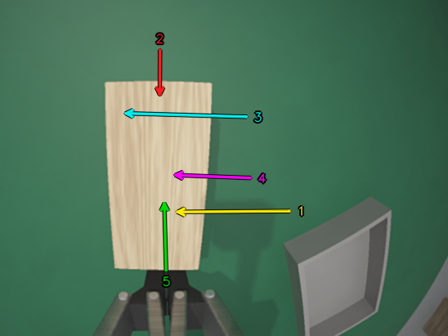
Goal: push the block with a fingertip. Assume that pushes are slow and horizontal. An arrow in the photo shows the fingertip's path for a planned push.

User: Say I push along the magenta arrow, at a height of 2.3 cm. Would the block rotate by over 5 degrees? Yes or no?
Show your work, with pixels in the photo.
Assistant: The push goes from [250, 177] to [175, 175].
In the photo, it goes mostly left.
The center of mass is at [157, 173].
The push's line passes through the center of mass.
Pushing left, through the center of mass, slides it with almost no turn.
Answer: No
